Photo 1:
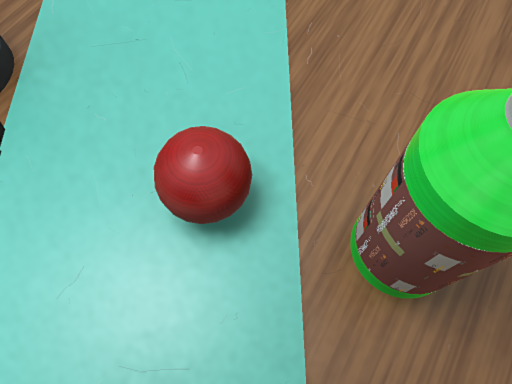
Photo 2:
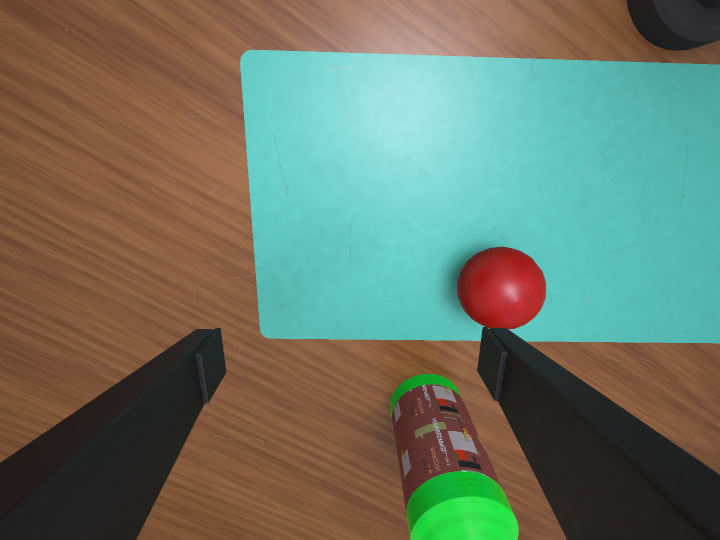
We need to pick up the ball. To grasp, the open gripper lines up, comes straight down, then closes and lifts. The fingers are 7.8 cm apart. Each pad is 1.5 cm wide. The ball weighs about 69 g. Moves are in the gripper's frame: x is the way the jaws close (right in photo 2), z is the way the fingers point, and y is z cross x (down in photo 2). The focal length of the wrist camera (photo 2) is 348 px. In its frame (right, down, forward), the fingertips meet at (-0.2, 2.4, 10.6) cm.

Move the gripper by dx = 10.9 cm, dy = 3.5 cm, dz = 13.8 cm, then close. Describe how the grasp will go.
It's held firmly, and lifts cleanly.

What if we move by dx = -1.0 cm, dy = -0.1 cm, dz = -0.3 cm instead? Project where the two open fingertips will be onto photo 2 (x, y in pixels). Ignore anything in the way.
(187, 352) and (450, 351)

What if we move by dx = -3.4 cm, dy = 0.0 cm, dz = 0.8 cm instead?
(127, 337) and (369, 336)
